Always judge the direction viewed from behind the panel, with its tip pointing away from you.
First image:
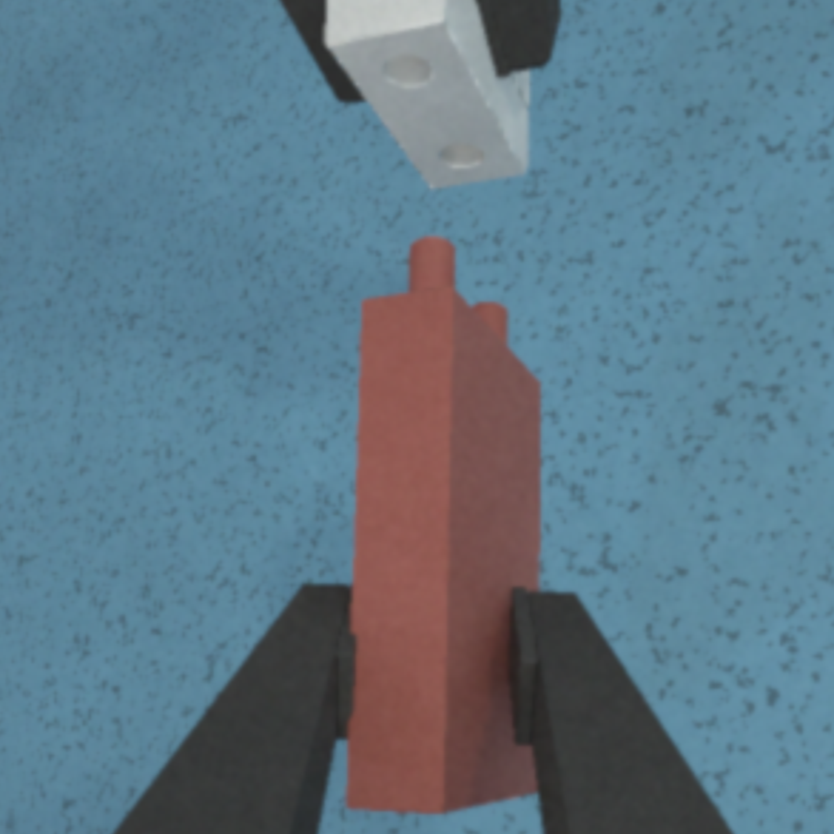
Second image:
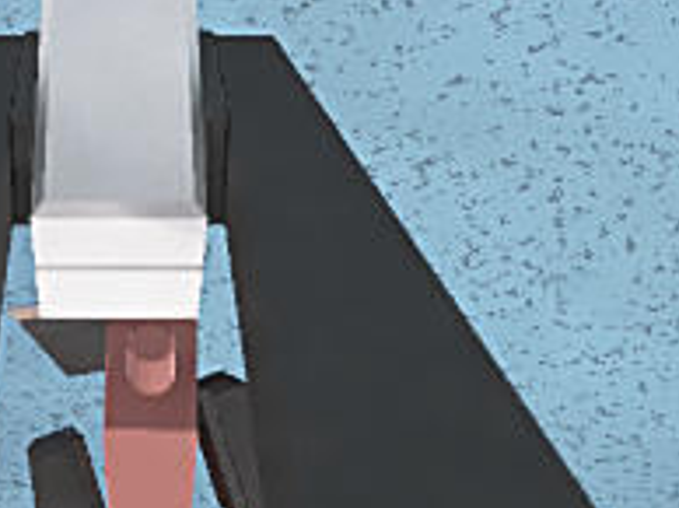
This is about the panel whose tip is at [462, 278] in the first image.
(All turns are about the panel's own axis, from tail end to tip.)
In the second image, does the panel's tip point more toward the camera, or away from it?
Toward

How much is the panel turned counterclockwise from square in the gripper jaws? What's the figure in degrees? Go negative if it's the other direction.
23

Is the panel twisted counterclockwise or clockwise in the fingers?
Counterclockwise
